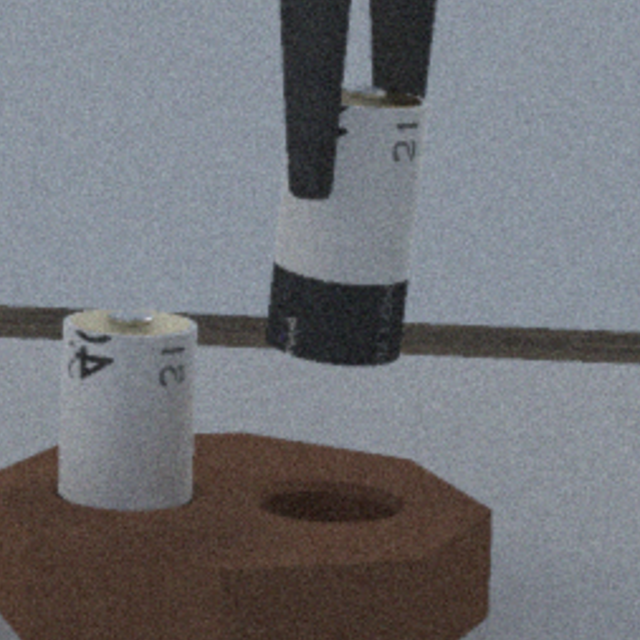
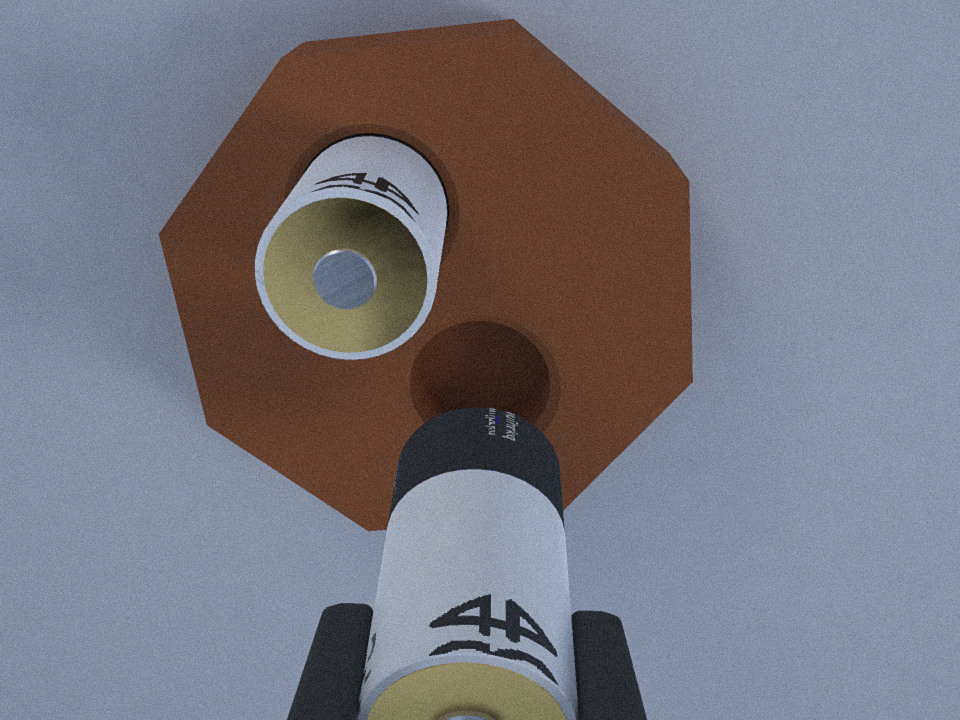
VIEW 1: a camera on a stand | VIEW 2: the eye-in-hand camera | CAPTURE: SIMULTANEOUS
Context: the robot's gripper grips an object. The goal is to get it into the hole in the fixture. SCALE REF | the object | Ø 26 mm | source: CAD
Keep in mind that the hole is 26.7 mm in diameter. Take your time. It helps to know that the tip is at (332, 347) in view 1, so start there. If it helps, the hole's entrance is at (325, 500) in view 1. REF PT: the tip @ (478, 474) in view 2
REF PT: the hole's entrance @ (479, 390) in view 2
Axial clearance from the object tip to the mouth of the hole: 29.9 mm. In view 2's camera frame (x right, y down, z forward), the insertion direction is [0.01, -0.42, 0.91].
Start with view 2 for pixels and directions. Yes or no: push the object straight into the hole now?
No. Swing the object's back end 5° towards the camera, pivoting on its tip. Then slide it straight in.
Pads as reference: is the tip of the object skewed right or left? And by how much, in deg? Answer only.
right, 1°
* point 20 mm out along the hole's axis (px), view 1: (329, 398)
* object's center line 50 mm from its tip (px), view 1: (361, 94)
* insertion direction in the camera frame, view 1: [-0.03, 1.00, 0.04]
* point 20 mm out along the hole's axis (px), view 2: (478, 443)
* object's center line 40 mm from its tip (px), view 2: (470, 668)
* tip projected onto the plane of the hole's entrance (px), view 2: (481, 390)
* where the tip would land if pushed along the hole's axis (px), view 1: (326, 500)
